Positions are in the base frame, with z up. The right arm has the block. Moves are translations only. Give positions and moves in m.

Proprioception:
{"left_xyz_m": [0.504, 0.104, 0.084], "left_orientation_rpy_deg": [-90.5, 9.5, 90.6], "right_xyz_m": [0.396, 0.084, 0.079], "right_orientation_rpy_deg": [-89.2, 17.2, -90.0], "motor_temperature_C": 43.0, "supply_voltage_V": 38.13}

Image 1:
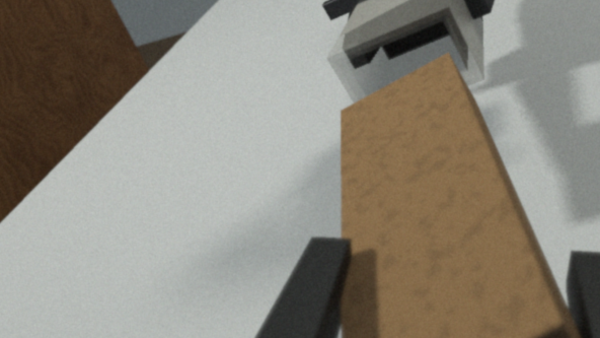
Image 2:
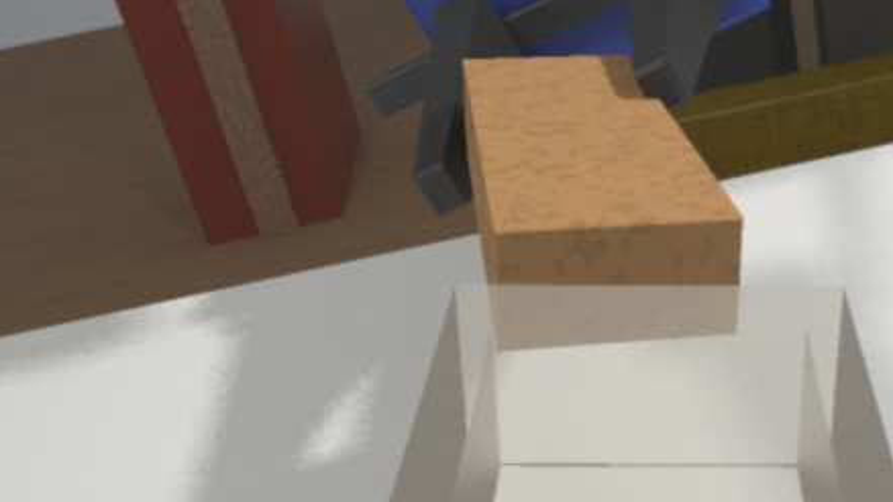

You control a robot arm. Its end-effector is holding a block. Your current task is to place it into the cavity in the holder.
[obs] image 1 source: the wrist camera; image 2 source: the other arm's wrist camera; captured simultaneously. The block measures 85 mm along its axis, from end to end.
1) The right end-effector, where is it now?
[0.396, 0.084, 0.079]
